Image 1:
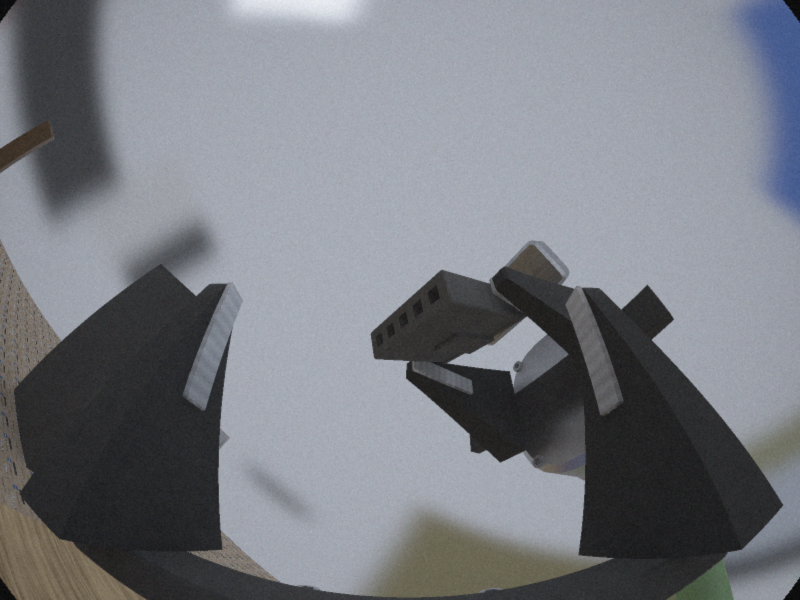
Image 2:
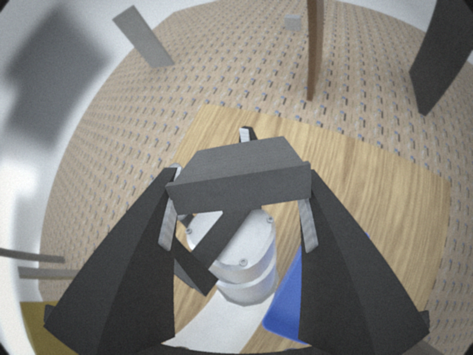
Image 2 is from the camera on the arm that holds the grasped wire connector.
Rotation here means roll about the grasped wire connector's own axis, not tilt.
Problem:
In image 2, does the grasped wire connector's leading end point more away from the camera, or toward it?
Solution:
away
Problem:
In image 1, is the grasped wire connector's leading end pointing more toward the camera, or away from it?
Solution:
toward
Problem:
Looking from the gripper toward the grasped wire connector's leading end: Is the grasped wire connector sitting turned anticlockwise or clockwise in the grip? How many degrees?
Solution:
anticlockwise, 12°
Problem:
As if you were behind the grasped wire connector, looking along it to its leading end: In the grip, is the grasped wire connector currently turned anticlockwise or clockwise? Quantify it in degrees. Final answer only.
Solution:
anticlockwise, 12°
